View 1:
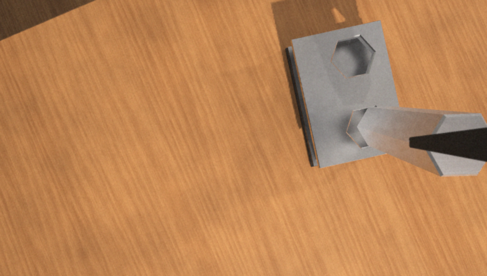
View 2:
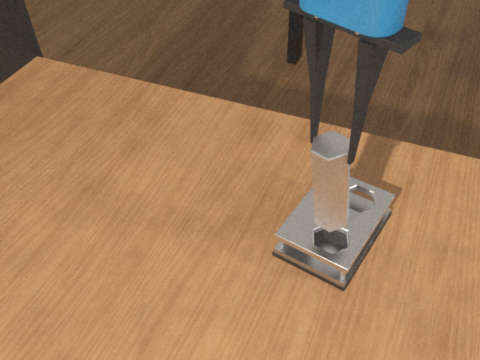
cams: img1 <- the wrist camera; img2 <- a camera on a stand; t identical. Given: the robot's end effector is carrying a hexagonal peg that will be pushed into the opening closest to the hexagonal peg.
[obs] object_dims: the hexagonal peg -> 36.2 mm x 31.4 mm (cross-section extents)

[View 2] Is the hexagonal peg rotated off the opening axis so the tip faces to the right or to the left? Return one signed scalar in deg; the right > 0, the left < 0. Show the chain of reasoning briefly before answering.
Tip at x=331, y=218
50 mm back along its center line: x=331, y=185
If it were straight, that would be at x=337, y=182
The difference has a component of 5.2 px to the left
At about 1.11 px/mm, that's 5.2 / 1.11 = 4.7 mm
Its back end leans asin(4.7 / 50) = 5° that way, so its tip points to the right
Answer: 5
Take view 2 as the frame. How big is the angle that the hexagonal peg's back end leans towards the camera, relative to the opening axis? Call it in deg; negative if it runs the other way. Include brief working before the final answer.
Tip at x=331, y=218
50 mm back along its center line: x=331, y=185
If it were straight, that would be at x=337, y=182
The difference has a component of 3.8 px nearer to the camera
At about 0.76 px/mm, that's 3.8 / 0.76 = 5.0 mm
Its back end leans asin(5.0 / 50) = 6° that way, so its tip points further from the camera
Answer: 6
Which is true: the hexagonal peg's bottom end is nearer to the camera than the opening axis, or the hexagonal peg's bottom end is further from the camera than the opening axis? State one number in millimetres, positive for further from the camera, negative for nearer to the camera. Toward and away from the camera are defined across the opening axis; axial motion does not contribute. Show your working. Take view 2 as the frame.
View 2: tip at x=331, y=218, opening at x=331, y=237
View 1: tip at x=378, y=125, opening at x=368, y=127
Let g be the gap along the axis, d the offset away from view 2's camera, and s the offset to the right in view 2
s ≈ -2.2 mm
In view 2 it looks 19.2 mm out along the axis: 0.64 g + 0.77 d = 19.2
In view 1 it looks -0.5 mm across the axis (down is positive): -0.89 d - 0.47 s = -0.5
Solving: g = 27.9 mm, d = 1.7 mm
Answer: 1.7
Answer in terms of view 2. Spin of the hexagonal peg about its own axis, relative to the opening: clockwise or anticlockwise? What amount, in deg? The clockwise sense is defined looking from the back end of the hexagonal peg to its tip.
Clockwise, 10°
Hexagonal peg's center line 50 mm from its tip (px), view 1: x=408, y=133
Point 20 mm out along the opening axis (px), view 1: x=378, y=126
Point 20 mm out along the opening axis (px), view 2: x=332, y=224
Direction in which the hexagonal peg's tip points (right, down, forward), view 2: [0.14, 0.65, 0.74]
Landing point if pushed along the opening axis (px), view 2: x=329, y=236
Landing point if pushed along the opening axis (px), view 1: x=365, y=127
